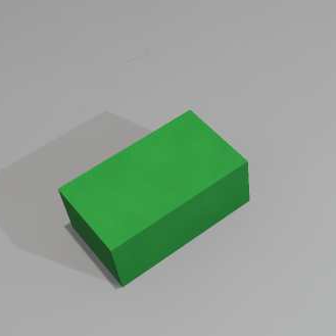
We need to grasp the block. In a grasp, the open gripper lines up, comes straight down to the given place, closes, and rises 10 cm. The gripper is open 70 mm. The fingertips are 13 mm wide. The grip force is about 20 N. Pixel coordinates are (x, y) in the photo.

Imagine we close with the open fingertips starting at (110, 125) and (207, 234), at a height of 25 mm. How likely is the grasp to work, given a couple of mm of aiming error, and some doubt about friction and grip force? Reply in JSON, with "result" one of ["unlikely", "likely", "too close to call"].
{"result": "too close to call"}
